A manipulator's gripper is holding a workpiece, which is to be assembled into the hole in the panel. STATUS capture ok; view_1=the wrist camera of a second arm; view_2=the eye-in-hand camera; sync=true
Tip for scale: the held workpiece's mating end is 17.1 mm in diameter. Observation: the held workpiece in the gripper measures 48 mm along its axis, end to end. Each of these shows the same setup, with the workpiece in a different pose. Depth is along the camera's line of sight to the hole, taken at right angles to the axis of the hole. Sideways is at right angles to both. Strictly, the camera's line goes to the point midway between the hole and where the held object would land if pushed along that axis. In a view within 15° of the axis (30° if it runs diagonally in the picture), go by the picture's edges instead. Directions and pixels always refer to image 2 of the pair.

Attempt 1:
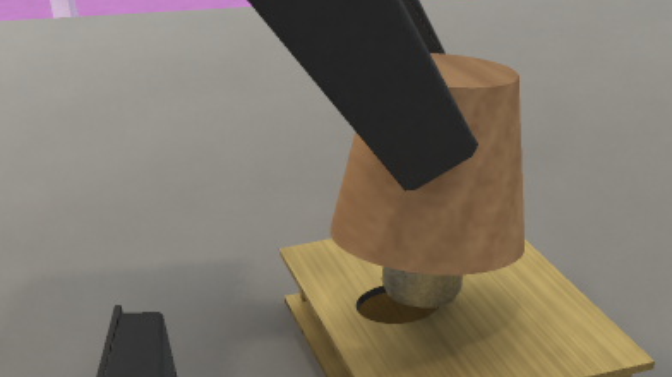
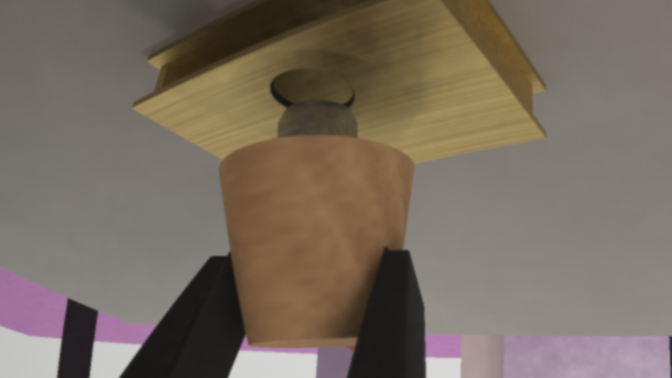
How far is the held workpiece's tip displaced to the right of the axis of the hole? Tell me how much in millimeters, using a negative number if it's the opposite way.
2.0
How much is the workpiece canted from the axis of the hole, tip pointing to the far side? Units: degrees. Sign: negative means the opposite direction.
-5
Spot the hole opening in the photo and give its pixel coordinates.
[312, 93]
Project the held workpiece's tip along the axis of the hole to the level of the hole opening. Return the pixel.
[319, 105]

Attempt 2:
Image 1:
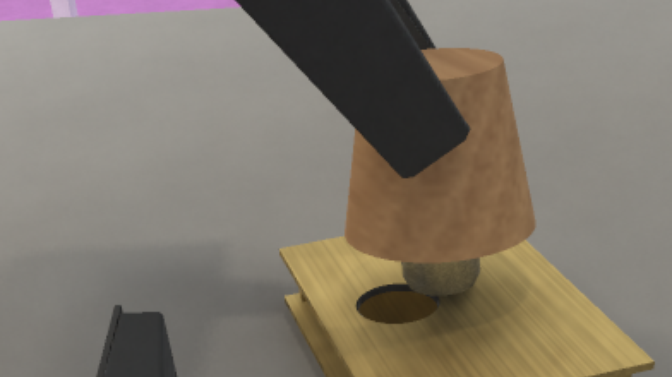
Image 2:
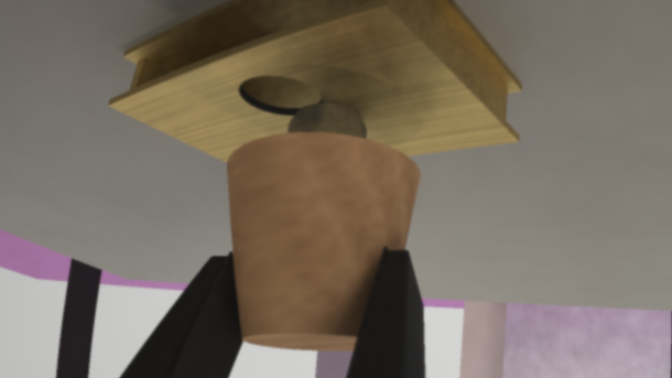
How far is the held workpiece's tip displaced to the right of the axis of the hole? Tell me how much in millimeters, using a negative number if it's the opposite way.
10.9
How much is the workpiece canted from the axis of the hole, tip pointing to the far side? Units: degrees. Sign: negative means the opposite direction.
3
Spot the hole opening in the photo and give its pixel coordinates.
[280, 96]
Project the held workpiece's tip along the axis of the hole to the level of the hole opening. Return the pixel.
[328, 116]

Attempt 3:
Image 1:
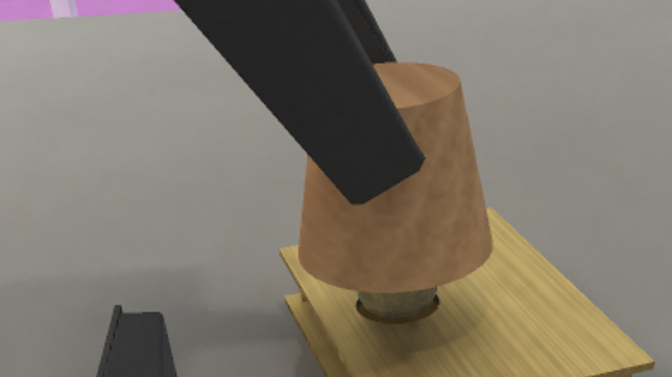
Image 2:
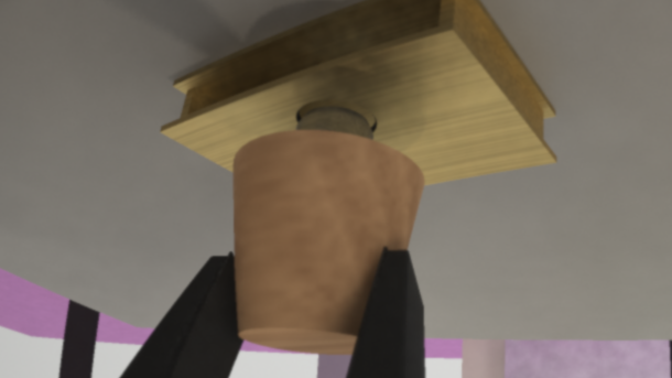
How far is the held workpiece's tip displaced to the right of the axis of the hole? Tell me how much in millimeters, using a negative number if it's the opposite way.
0.0
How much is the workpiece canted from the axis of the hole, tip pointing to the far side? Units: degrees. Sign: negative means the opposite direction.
0
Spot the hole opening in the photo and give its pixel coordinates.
[336, 121]
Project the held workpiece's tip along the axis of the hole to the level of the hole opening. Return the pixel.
[336, 121]

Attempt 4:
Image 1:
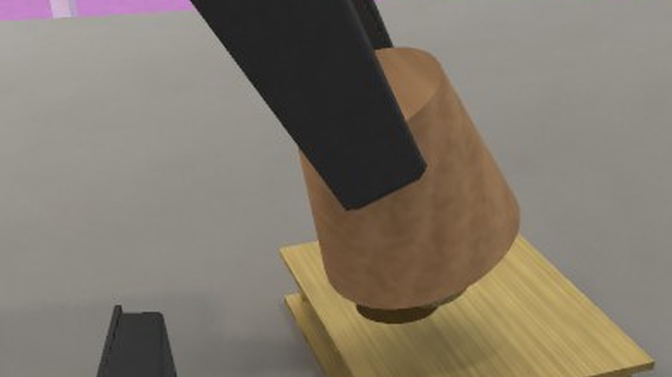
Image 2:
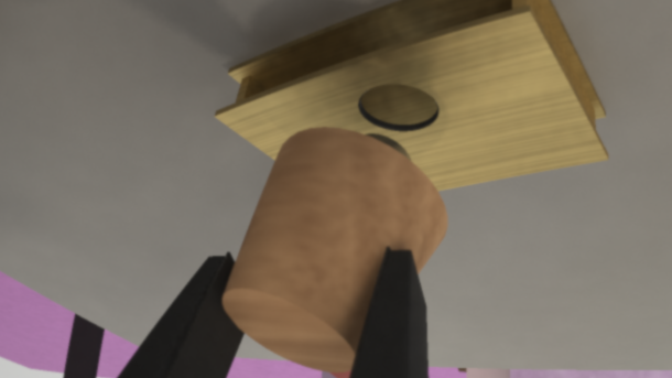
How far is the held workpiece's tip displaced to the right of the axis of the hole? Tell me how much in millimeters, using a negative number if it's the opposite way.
-2.1
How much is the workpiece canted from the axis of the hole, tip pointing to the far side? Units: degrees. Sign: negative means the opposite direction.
10
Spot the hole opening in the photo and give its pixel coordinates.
[398, 109]
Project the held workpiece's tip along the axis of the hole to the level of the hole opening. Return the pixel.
[386, 131]
